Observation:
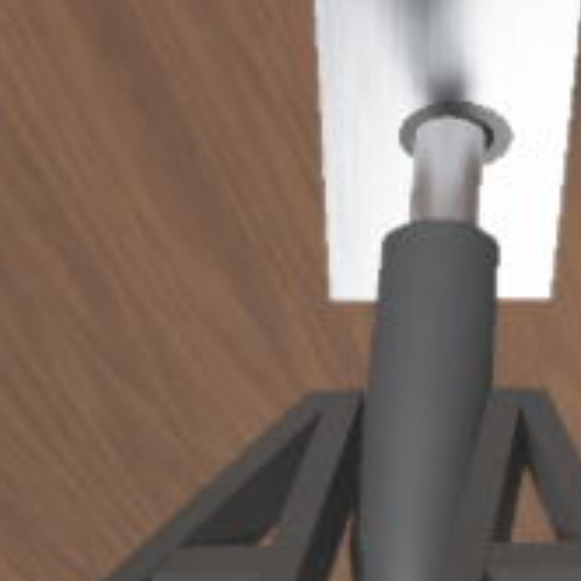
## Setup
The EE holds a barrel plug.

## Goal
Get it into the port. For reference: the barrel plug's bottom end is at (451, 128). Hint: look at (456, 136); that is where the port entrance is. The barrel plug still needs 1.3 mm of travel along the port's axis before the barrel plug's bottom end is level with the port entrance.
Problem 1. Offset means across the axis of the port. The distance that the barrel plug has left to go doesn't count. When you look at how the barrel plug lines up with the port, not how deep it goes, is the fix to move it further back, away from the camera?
Yes

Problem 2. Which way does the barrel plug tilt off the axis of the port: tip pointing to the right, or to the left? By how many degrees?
2° right

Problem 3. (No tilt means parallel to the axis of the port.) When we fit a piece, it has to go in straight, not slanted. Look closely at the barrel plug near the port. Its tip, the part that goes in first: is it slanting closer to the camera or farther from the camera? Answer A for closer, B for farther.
A
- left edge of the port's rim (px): (418, 136)
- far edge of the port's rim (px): (455, 159)
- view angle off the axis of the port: 52°
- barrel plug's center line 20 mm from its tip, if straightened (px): (443, 344)
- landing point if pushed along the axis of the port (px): (451, 116)
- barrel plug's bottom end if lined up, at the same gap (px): (456, 148)
